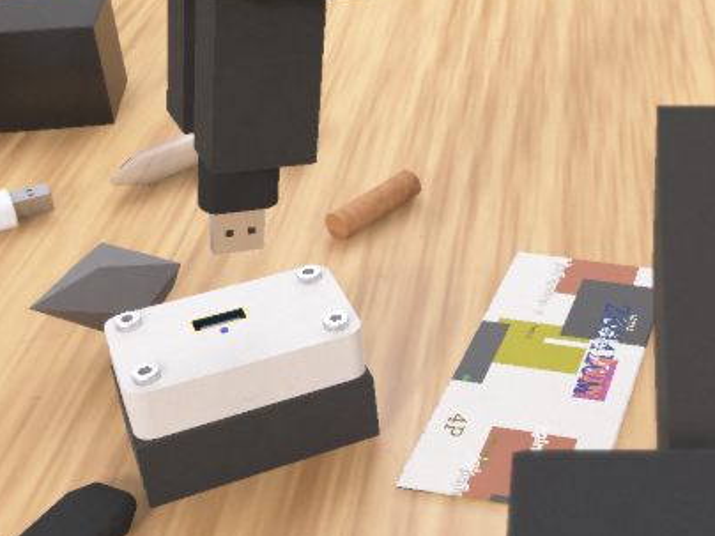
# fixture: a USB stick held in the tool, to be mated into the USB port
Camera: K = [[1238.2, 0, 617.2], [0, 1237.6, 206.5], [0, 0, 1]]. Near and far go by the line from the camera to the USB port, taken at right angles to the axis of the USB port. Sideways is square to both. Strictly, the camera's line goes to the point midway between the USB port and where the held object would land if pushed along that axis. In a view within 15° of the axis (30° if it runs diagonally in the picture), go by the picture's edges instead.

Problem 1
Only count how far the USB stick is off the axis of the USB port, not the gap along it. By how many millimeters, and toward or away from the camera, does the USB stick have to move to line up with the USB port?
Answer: 2.4 mm toward the camera.
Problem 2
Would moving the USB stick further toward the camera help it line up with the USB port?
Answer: Yes
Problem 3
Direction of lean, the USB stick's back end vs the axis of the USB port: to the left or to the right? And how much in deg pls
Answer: Right, 9.7 degrees
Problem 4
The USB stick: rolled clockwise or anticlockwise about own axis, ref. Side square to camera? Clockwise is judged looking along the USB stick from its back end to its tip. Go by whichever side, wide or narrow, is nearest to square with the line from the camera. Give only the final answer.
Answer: Anticlockwise
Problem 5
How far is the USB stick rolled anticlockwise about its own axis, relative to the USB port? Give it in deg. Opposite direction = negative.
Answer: 4.5
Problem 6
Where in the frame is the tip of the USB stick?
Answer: (236, 248)
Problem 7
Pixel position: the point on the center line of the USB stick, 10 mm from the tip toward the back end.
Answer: (238, 211)
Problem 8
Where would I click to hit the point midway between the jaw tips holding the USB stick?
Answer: (240, 138)
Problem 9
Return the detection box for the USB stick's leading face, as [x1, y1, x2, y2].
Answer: [208, 240, 264, 256]
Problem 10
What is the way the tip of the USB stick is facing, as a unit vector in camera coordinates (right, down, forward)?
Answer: [-0.16, 0.89, 0.43]
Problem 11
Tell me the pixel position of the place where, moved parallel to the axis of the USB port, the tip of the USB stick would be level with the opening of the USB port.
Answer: (247, 308)
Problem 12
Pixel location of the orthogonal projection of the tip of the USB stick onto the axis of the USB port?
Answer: (207, 258)
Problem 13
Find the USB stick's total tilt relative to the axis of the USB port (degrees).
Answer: 9.8 degrees
